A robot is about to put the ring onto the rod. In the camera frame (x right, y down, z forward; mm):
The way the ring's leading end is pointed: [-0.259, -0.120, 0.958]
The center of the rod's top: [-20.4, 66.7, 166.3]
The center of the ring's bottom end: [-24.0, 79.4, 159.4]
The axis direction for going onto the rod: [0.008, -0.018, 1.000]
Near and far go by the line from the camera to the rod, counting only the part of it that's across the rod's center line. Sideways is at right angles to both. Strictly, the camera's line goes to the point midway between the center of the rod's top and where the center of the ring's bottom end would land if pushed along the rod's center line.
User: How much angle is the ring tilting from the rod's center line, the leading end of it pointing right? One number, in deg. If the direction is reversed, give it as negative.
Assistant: -16.6

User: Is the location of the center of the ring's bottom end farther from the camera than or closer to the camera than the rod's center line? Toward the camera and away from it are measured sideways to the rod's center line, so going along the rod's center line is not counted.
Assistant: Farther

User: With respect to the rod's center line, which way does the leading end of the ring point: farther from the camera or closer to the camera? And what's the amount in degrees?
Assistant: Closer, 1.1 degrees
